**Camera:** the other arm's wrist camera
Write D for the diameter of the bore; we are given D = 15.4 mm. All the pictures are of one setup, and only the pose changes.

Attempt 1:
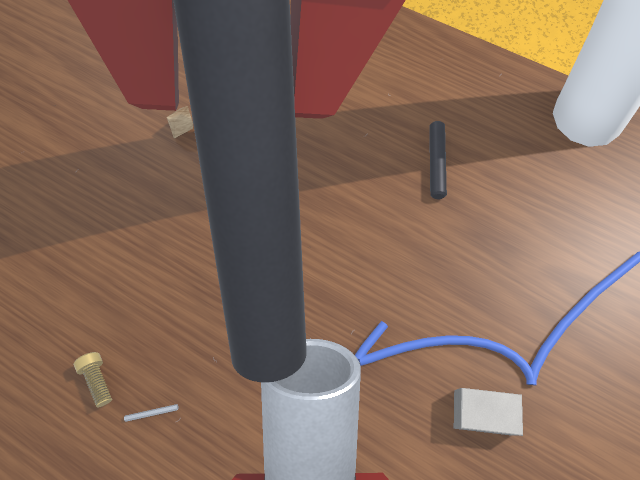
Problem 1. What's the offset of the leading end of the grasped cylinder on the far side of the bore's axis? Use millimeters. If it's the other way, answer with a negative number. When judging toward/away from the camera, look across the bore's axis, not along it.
-3.2
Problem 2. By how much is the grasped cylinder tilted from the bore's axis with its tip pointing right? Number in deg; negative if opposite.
2.6

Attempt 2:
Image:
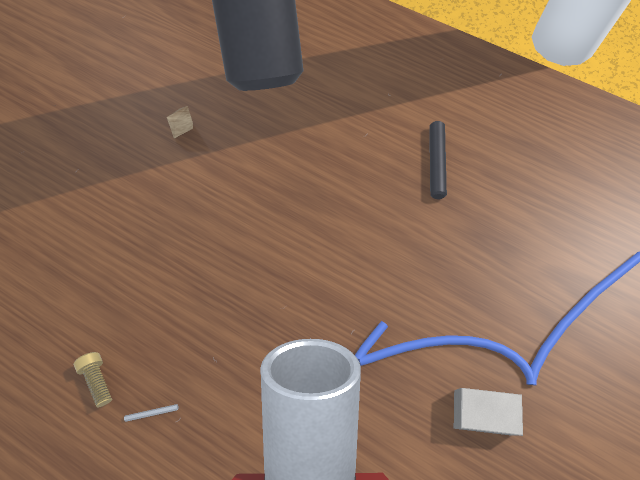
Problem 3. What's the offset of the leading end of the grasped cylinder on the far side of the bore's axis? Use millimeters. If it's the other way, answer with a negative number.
11.7
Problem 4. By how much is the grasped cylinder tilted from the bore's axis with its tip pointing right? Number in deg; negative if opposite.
7.3

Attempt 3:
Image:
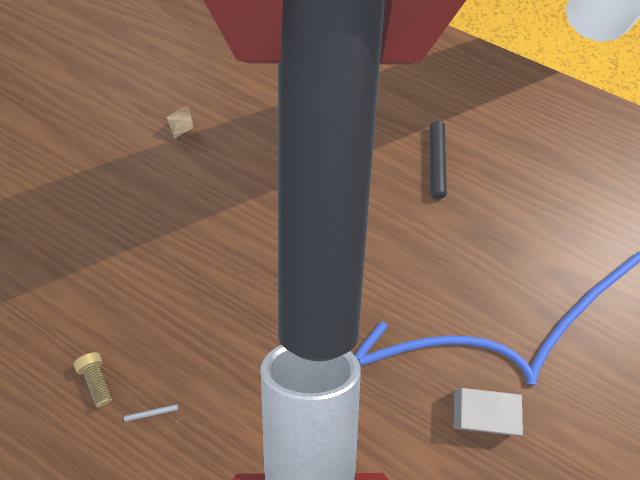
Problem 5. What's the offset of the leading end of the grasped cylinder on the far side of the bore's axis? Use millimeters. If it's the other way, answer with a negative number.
-8.1
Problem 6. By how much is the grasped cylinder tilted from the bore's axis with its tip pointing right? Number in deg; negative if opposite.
-1.2

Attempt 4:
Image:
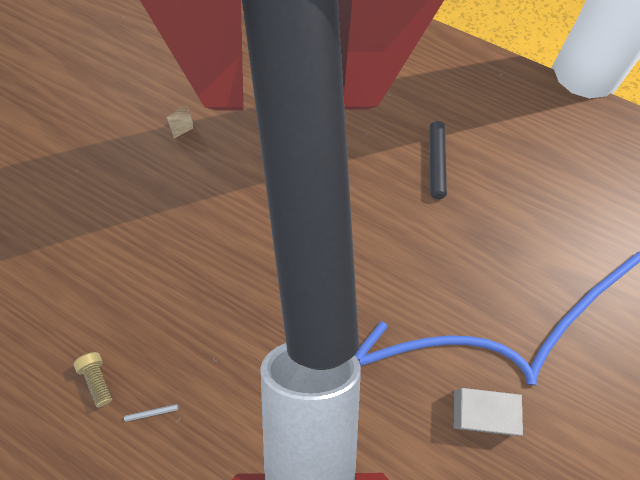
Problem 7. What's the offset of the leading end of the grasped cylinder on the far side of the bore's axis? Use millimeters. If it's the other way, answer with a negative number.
-0.6
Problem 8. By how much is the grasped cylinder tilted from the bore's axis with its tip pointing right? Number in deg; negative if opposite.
5.5

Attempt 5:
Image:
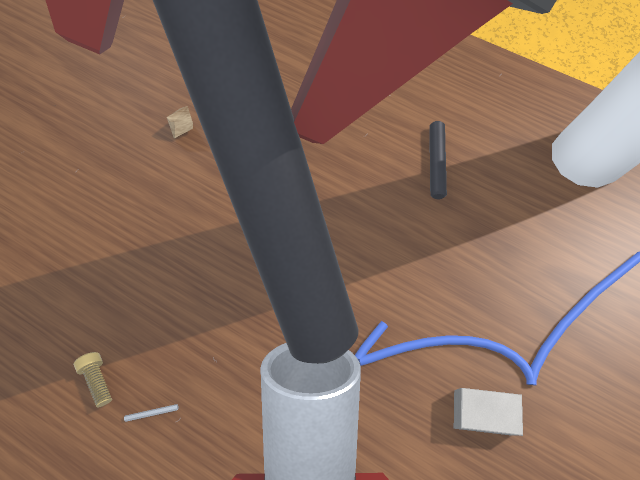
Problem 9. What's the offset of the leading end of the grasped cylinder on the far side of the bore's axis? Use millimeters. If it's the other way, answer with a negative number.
0.1
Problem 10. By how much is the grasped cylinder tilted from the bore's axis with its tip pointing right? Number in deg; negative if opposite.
16.7

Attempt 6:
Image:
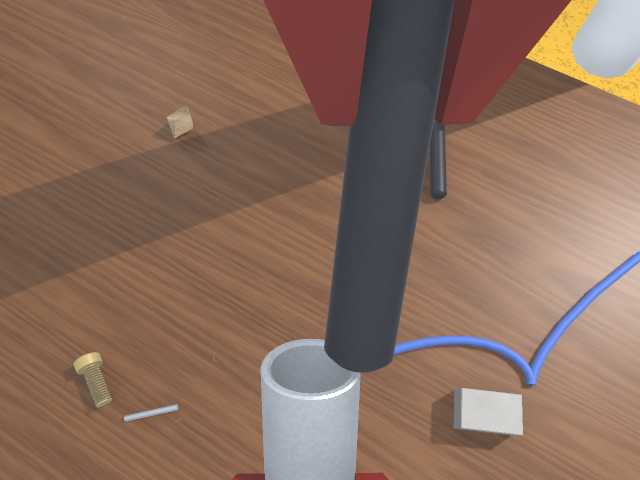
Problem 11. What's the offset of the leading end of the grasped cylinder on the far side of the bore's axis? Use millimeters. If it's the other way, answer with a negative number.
2.2
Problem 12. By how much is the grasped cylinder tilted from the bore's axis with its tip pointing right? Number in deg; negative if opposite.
-4.7

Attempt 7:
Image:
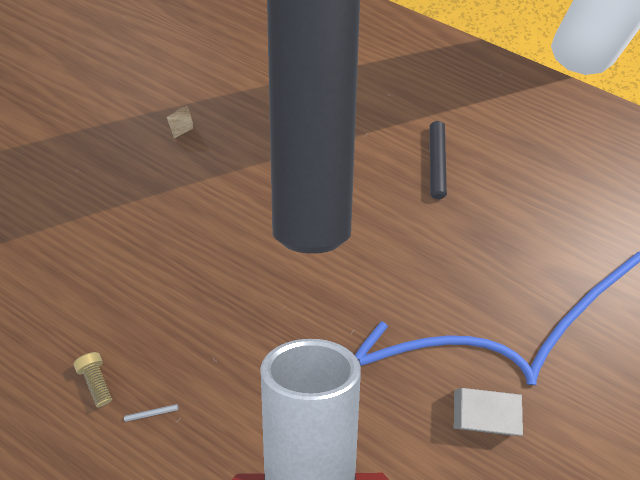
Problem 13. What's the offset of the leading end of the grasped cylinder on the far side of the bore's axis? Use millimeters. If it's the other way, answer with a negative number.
0.0
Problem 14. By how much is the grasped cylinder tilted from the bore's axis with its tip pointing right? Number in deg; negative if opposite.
0.0
